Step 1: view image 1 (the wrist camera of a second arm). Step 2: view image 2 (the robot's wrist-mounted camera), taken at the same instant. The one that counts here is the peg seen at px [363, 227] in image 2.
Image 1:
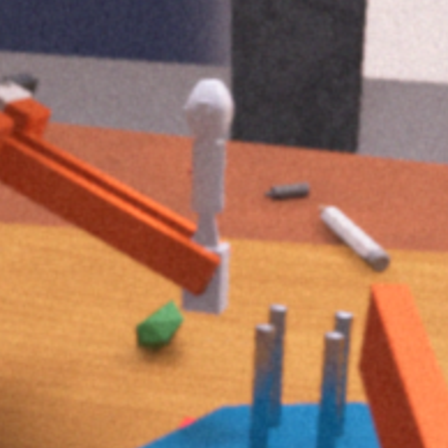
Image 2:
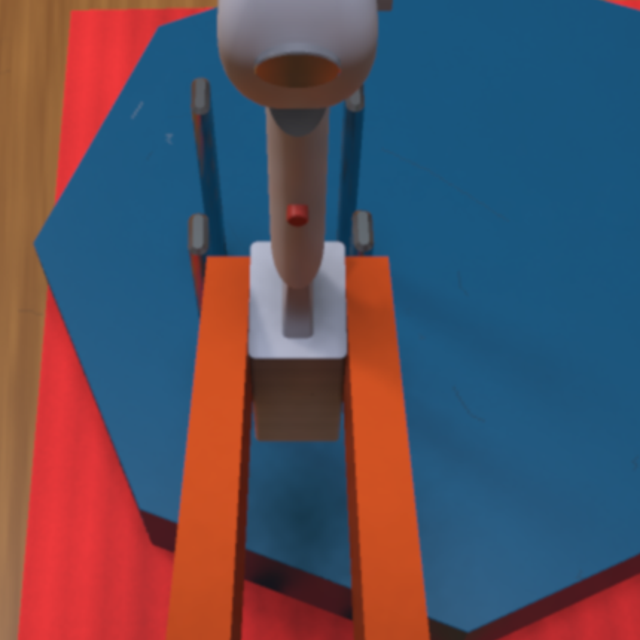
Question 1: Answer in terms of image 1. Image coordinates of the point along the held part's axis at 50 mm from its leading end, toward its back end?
[208, 133]

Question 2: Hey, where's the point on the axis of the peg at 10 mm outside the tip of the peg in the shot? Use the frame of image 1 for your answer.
[266, 290]

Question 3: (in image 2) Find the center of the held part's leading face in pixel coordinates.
[297, 389]

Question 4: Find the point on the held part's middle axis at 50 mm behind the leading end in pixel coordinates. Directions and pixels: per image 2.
[297, 59]

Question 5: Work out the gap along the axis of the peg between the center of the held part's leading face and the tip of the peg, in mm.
0.1 mm

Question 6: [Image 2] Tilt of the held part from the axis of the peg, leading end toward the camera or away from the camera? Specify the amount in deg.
0.0°

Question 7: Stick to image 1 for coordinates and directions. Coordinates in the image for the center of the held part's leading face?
[204, 308]

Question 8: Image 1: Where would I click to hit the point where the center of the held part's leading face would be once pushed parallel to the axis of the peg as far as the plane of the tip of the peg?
[204, 309]

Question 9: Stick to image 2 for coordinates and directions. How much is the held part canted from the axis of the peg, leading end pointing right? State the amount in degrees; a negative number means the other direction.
0.0

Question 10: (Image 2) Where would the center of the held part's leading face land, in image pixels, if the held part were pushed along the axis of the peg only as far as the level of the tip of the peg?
[297, 389]

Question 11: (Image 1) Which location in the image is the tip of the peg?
[264, 325]

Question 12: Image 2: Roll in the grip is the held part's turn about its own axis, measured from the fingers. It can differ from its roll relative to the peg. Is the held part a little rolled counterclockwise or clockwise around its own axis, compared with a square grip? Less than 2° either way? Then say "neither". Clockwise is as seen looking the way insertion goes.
neither

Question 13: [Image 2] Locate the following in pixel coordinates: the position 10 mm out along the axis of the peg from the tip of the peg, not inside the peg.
[368, 174]

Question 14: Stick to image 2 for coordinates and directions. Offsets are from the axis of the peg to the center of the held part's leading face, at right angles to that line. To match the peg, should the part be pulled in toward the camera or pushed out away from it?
Pushed out

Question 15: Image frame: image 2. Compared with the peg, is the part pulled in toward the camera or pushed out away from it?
Pulled in

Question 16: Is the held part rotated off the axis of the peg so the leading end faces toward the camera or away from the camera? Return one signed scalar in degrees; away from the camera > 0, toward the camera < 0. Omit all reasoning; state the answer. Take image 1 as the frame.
0.0

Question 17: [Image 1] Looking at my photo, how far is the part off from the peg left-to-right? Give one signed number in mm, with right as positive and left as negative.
-17.0 mm

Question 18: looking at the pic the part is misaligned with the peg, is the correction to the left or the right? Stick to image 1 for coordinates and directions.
to the right
